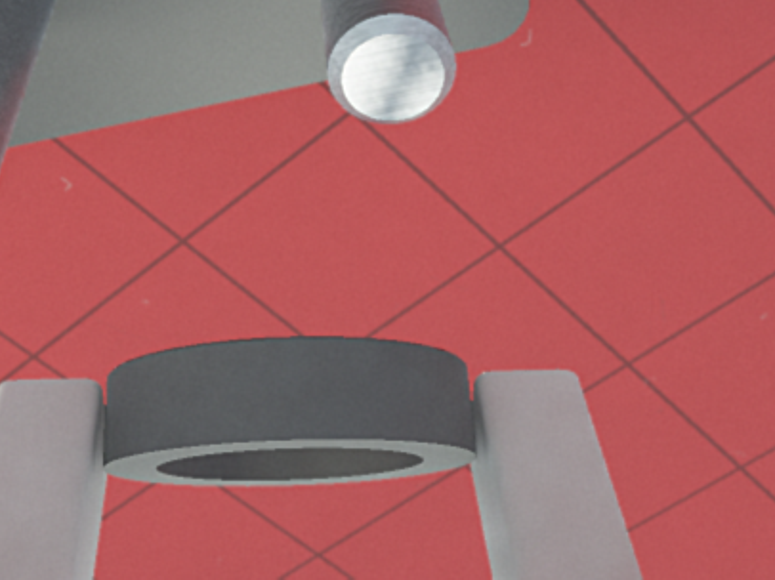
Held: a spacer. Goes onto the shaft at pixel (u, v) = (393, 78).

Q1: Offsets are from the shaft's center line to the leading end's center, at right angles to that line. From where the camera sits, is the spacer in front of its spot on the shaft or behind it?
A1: behind

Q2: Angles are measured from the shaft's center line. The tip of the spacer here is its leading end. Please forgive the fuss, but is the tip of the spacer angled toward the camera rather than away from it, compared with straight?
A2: Yes

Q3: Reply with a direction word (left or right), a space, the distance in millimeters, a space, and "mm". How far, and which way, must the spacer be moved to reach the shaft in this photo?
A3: right 14.1 mm

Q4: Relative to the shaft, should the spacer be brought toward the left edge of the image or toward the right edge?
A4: It should be brought toward the right edge.

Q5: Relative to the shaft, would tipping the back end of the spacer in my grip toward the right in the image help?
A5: Yes
